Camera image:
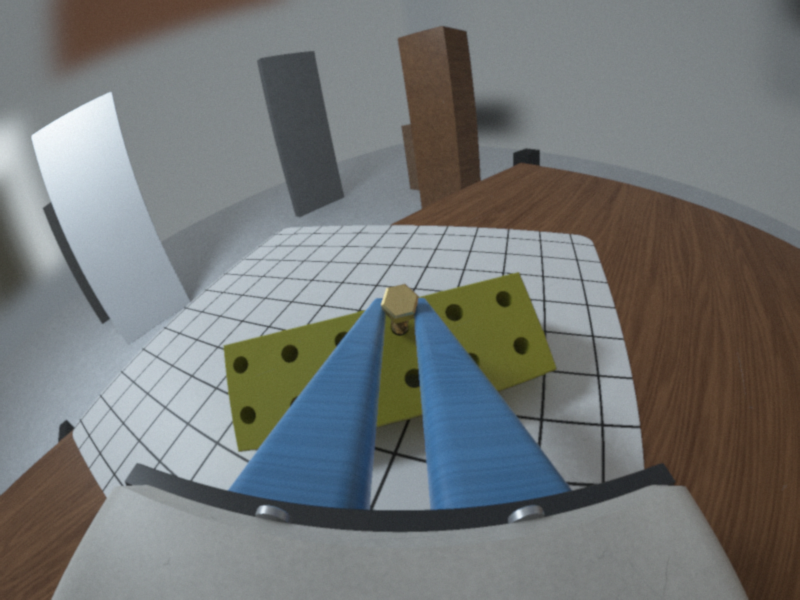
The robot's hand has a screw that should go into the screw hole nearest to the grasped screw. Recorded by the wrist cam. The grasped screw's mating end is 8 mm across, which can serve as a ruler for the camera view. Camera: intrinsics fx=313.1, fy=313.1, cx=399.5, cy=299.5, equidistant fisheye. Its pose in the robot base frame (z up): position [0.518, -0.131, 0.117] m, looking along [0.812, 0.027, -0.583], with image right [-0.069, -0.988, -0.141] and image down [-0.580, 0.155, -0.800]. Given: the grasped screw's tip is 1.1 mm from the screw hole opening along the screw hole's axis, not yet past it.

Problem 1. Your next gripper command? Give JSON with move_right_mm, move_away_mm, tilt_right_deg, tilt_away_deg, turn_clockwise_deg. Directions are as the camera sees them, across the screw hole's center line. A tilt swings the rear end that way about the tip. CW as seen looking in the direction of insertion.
{"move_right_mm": 0.0, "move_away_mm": -0.1, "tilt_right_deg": 0, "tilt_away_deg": 0, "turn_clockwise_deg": 0}
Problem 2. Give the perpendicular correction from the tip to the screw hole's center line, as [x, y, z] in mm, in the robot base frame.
[0.0, 0.0, 0.0]
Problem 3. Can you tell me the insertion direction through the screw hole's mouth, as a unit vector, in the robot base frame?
[0.54, 0.08, -0.84]
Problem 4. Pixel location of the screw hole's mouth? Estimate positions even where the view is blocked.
(399, 326)
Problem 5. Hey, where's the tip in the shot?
(399, 325)
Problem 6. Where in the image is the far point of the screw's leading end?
(399, 318)
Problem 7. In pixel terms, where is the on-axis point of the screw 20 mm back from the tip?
(400, 311)
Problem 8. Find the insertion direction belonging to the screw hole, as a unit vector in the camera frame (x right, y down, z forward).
[0.00, 0.37, 0.93]
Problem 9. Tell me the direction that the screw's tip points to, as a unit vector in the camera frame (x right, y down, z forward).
[0.00, 0.37, 0.93]
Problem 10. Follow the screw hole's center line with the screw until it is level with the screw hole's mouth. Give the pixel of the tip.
(399, 326)
